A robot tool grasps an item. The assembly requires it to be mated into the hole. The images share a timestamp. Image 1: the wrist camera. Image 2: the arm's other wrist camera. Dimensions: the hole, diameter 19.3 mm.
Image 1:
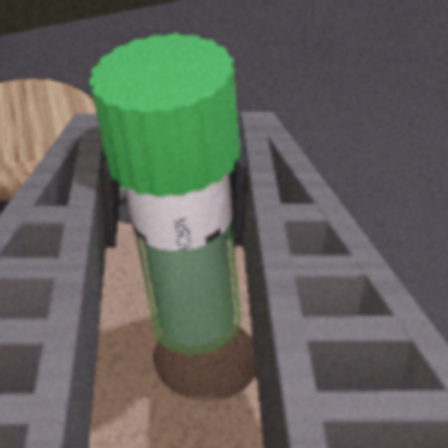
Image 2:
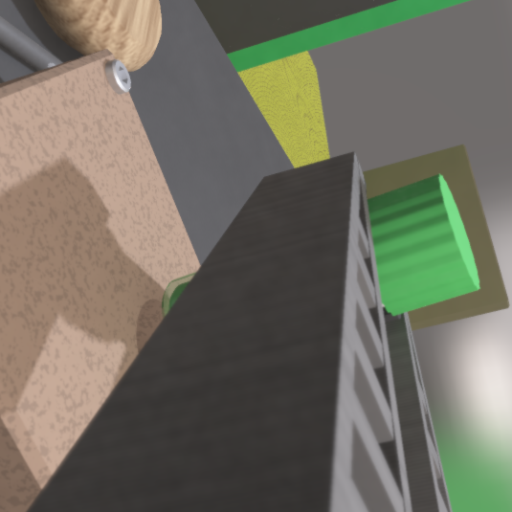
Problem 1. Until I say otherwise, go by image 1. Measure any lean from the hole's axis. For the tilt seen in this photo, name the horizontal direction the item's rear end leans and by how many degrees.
Left, 6°
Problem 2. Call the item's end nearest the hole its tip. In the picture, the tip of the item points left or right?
right
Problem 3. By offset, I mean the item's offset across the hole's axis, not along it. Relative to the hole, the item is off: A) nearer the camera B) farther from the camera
B
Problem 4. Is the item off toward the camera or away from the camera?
away from the camera
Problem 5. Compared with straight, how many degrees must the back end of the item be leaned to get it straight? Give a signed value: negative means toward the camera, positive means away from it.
+2°
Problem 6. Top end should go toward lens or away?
away
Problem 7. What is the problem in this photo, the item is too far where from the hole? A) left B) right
A
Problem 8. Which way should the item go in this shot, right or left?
It should go right.
